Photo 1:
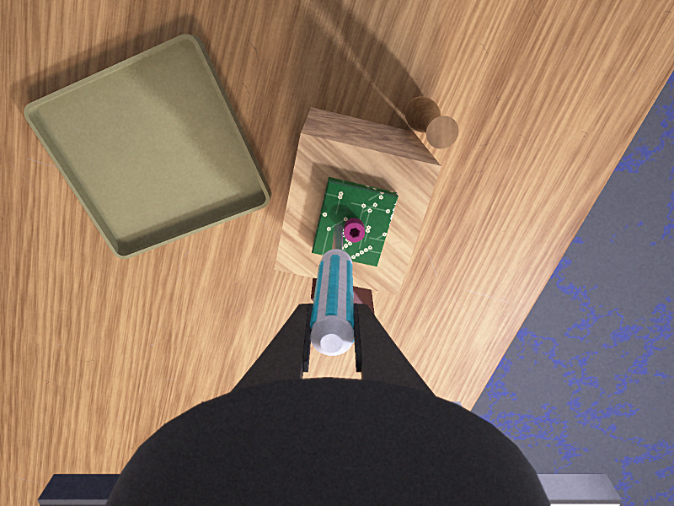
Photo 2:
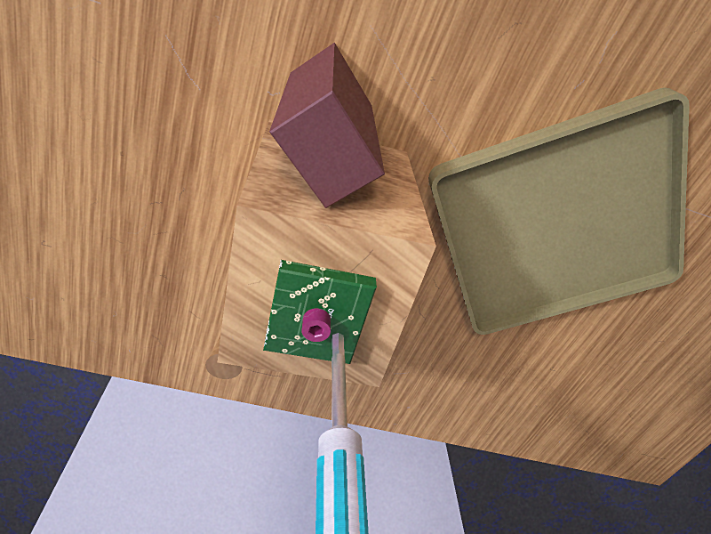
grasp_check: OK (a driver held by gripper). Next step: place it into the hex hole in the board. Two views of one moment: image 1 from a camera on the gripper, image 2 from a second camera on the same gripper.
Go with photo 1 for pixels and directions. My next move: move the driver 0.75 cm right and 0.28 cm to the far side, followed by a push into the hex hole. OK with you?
Not yet. Swing the driver's tail end 2° to the far side, pivoting on its tip. Roll it 8° clockwise, as seen from its tail end. Then make that move, and push it straight in.
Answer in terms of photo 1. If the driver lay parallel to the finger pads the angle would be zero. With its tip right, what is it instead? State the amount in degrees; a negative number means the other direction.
1
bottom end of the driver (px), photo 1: (338, 228)
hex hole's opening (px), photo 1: (354, 232)
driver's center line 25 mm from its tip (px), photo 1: (337, 247)
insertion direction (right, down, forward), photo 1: [0.00, -0.42, 0.91]
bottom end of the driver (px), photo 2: (337, 336)
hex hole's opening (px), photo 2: (316, 331)
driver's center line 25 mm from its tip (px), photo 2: (339, 394)
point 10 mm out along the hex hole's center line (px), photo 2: (314, 351)
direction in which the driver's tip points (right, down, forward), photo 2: [-0.05, -0.60, 0.80]
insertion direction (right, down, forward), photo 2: [-0.03, -0.57, 0.82]
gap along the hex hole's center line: 0.02 cm
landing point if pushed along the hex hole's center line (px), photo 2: (337, 336)
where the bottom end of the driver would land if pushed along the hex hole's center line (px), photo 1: (338, 227)
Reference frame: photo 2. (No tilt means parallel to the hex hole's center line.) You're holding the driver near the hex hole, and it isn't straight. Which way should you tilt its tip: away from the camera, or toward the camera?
away
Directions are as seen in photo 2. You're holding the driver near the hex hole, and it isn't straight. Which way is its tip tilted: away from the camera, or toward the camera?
toward
